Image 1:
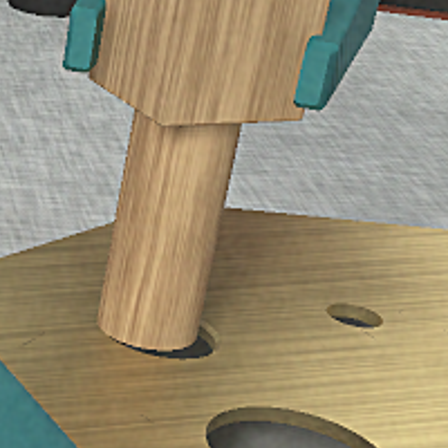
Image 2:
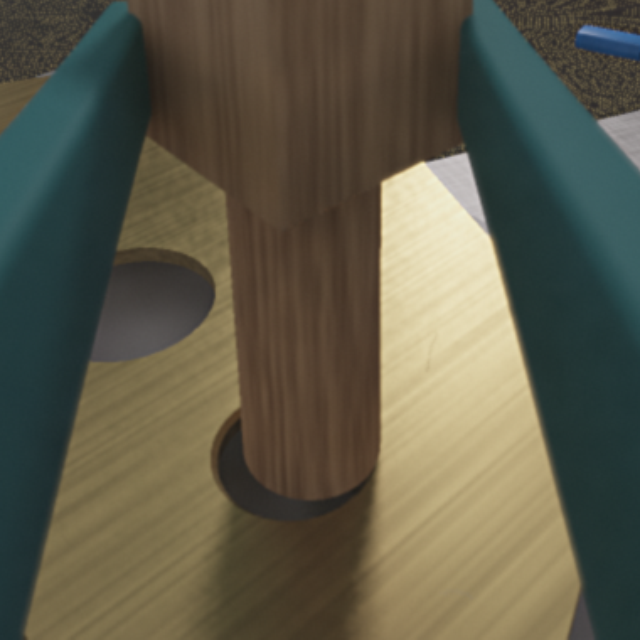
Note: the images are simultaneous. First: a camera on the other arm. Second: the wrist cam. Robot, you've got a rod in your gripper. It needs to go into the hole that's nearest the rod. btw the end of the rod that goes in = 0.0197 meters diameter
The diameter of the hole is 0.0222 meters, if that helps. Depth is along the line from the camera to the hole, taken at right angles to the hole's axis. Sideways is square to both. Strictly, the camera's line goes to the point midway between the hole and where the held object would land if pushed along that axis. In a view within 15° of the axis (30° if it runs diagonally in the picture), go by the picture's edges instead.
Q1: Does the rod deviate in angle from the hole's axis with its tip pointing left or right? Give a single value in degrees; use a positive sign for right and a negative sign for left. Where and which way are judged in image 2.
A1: -0.9
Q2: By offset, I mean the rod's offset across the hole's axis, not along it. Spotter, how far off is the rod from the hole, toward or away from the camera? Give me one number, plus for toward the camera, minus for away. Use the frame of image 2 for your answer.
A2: -1 mm
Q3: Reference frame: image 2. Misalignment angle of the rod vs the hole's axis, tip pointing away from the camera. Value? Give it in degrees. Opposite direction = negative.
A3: 0.2
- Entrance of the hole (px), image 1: (159, 330)
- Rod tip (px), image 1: (146, 327)
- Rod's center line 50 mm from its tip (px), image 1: (191, 96)
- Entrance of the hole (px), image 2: (294, 449)
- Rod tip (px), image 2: (312, 442)
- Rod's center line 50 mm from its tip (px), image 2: (302, 135)
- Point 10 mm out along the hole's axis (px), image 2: (290, 395)
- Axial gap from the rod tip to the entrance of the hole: 0 mm
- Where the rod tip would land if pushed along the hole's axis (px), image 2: (312, 444)
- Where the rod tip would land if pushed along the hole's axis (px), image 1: (146, 328)
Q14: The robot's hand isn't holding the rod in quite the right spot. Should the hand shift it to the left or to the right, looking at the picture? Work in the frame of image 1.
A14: It should shift it to the right.
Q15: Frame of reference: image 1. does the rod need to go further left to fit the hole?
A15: no
